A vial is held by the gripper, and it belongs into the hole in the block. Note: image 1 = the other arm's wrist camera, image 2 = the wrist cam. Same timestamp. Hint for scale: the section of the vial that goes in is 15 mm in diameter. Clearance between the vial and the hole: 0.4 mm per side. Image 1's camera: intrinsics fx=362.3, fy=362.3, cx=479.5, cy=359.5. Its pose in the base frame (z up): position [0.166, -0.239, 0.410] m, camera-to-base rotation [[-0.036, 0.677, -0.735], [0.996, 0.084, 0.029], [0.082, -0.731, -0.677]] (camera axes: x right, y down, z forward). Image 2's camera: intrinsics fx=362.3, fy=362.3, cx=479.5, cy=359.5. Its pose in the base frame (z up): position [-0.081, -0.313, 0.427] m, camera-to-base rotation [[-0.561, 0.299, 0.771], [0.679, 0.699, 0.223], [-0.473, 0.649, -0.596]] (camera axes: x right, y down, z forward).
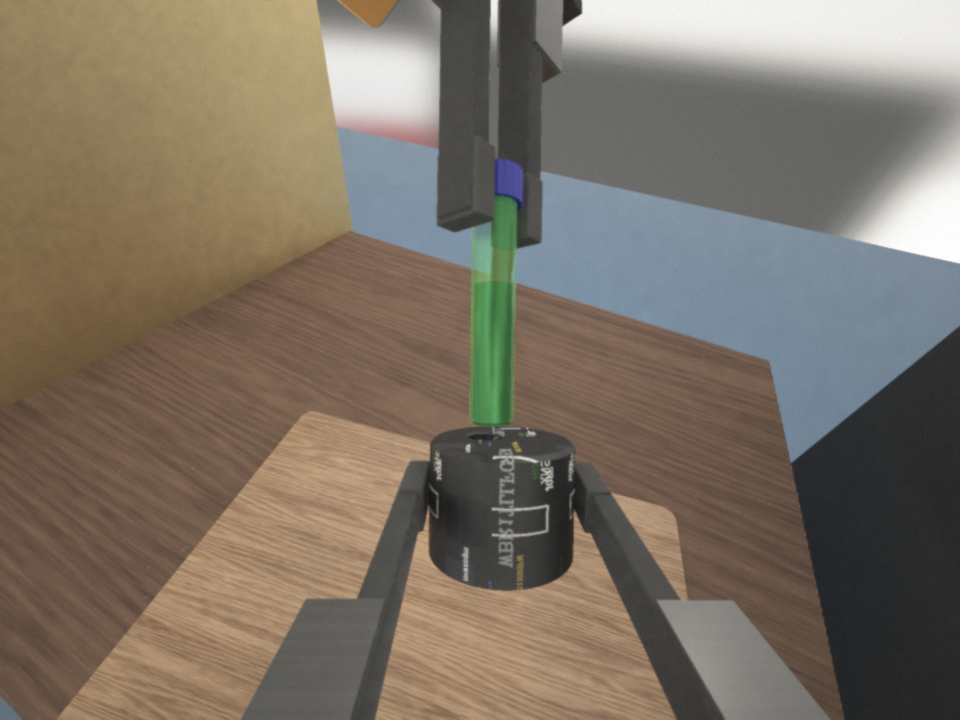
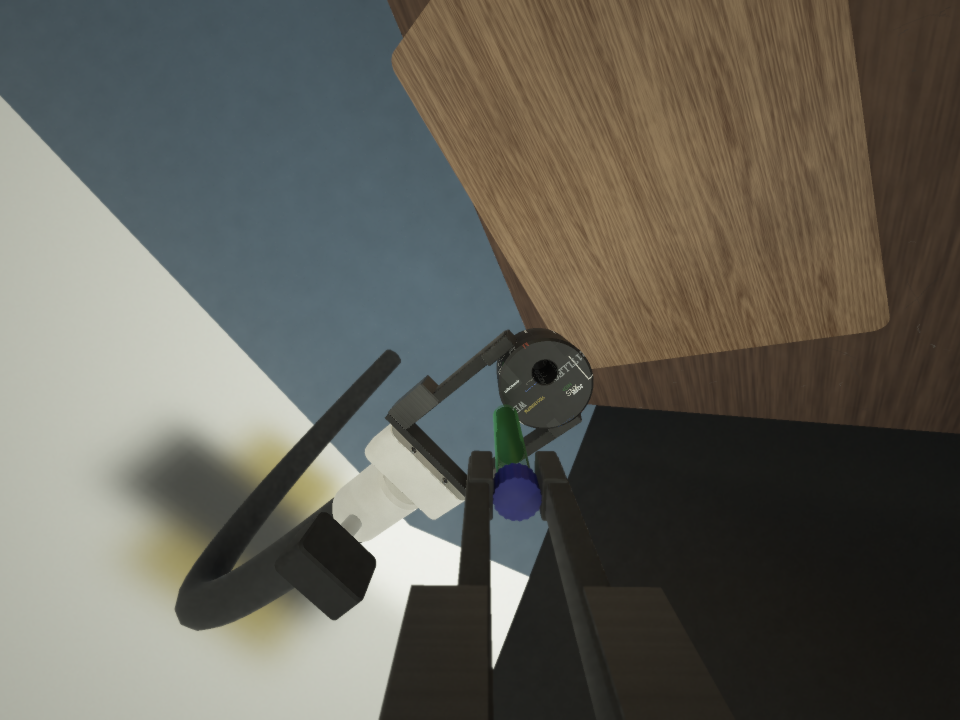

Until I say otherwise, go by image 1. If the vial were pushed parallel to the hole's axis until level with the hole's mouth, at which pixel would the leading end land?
[490, 457]

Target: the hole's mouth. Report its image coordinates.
[484, 436]

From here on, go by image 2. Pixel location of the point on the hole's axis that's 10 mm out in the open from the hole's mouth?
[547, 376]

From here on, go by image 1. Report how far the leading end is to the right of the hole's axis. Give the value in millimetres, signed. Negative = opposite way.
+2.4

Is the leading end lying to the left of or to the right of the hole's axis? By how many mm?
2.4 mm right

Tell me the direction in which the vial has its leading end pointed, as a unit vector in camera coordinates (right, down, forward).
[-0.02, 1.00, 0.00]

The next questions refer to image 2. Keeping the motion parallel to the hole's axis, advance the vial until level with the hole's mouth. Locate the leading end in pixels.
[504, 408]

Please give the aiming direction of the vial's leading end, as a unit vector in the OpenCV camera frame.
[0.01, -0.23, 0.97]

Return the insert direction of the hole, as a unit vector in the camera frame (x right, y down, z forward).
[0.01, -0.23, 0.97]

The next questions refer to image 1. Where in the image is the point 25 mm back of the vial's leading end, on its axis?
[492, 349]

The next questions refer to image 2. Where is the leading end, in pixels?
[505, 415]

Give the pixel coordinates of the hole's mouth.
[545, 372]

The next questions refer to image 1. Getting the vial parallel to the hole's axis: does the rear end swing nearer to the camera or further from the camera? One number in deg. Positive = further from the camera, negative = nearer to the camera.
0.0

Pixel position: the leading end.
[491, 422]

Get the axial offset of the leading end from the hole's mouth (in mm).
11.9

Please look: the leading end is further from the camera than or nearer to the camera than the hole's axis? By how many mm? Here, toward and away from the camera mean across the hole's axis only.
34.4 mm nearer

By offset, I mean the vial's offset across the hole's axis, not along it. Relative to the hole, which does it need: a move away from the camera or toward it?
away

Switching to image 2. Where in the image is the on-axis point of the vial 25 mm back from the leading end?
[507, 433]

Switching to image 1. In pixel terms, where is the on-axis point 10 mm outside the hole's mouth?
[485, 413]
